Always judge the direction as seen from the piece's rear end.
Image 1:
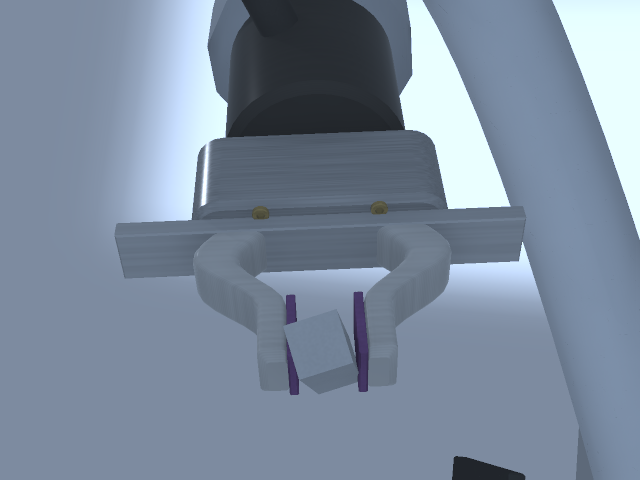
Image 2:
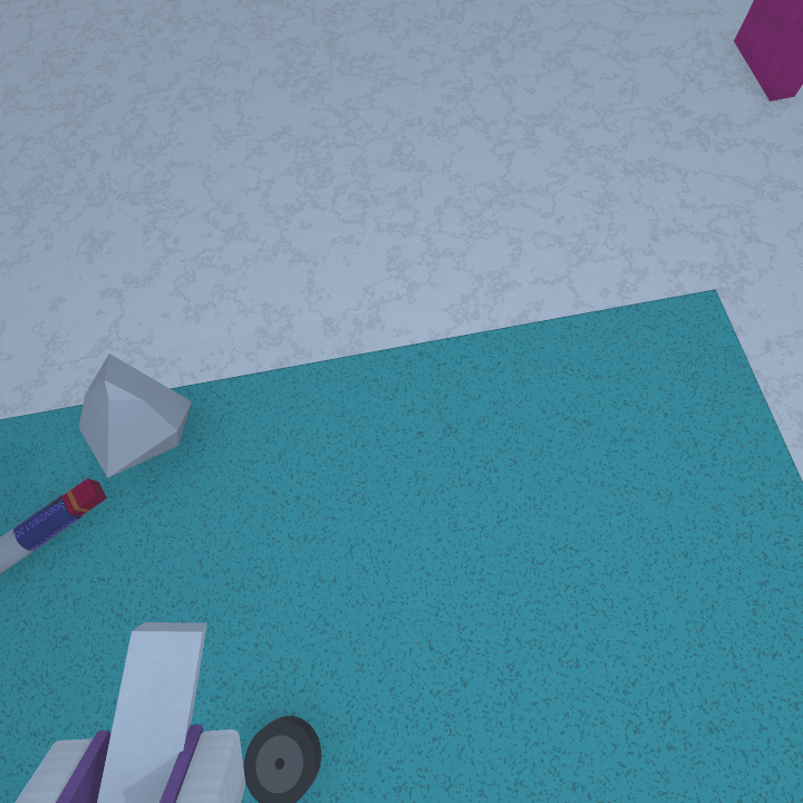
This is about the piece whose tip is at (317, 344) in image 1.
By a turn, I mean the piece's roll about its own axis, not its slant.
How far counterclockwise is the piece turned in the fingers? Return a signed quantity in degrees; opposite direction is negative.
-14
